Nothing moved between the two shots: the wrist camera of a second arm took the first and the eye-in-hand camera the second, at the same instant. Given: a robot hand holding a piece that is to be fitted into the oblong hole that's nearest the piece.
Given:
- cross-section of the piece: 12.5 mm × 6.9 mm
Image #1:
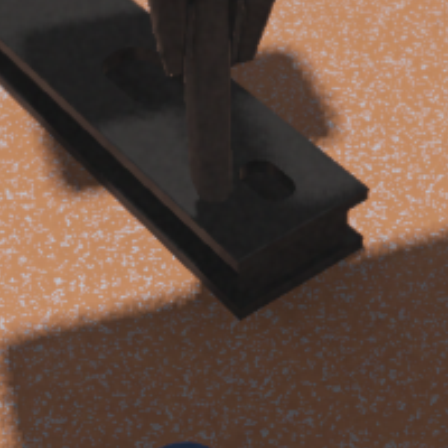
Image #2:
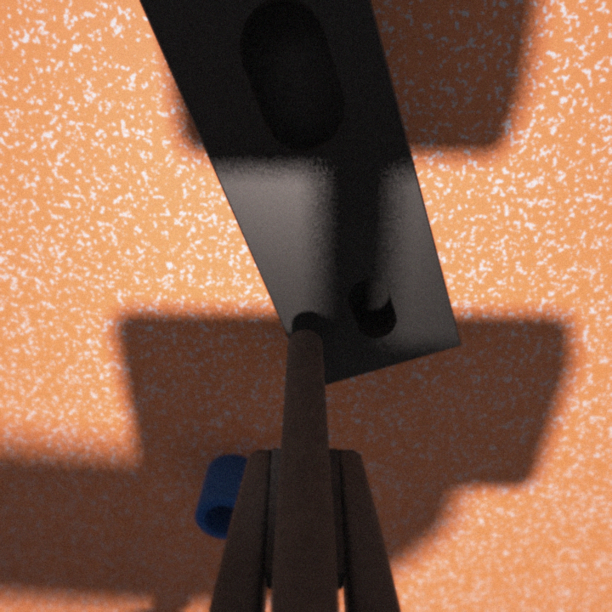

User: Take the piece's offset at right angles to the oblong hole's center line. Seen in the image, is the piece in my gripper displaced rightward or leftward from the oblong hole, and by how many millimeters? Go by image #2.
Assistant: Leftward, 14.8 mm

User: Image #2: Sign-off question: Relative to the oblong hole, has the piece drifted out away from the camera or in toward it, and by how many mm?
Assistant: Out away from the camera, 4.8 mm

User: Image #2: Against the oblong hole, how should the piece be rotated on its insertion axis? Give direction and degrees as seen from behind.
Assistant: Anticlockwise 20.4°
